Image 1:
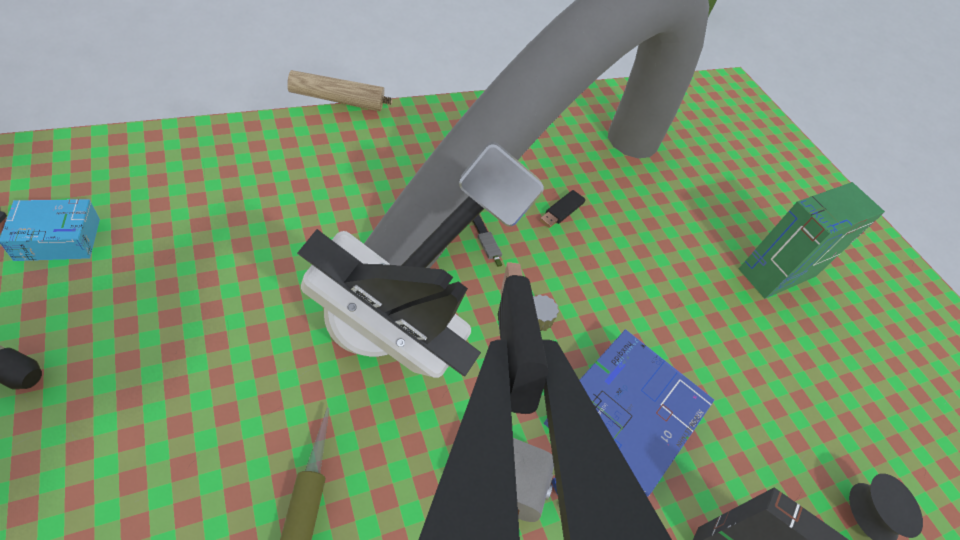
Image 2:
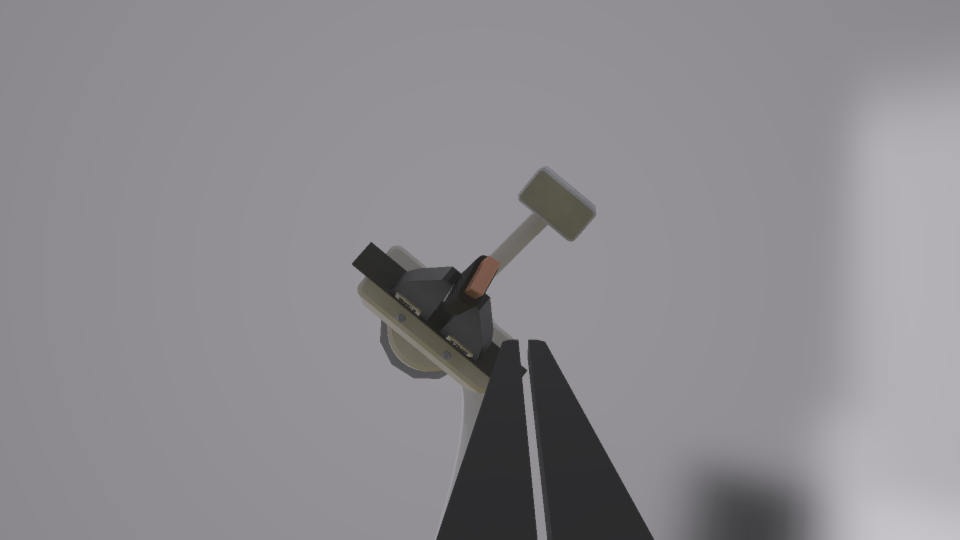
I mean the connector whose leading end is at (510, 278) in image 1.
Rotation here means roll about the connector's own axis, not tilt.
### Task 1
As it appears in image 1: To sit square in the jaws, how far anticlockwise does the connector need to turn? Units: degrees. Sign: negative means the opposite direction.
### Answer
10
